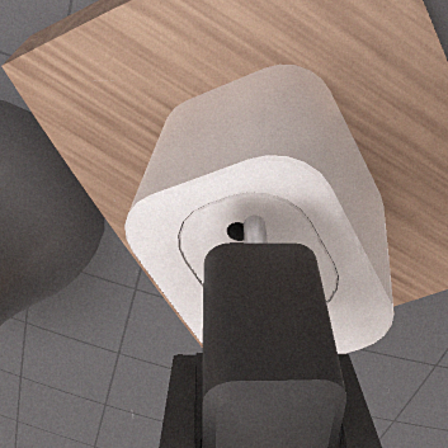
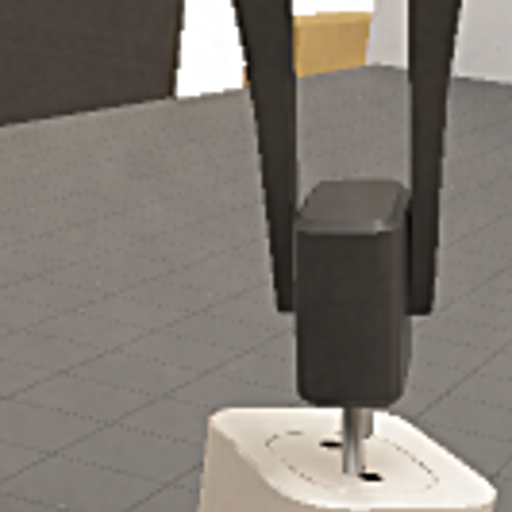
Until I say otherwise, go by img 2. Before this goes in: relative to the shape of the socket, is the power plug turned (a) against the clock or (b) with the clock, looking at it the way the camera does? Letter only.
b

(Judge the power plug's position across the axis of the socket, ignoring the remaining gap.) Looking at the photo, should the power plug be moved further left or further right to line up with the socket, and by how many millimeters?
Further left, 1 mm

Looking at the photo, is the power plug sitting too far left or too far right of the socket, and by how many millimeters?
Too far right, 1 mm

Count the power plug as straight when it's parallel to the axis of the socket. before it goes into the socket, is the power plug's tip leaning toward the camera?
no

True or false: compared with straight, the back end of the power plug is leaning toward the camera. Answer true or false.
true

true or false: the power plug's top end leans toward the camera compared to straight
true

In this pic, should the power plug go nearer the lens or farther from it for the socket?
Farther

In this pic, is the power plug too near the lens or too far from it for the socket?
Too near

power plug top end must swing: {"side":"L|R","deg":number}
{"side":"R","deg":9}

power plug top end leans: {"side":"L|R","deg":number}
{"side":"L","deg":9}
